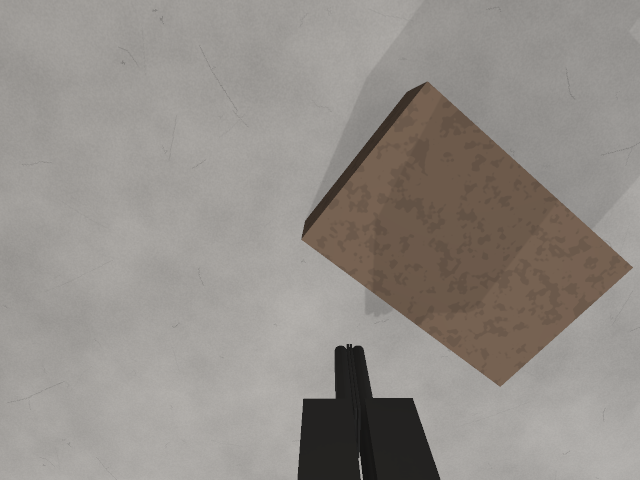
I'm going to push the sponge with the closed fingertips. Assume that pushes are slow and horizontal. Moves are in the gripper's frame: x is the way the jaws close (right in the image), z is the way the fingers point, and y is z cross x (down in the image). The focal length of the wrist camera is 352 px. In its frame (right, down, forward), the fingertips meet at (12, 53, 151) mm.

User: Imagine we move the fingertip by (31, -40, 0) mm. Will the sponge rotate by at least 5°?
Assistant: No.
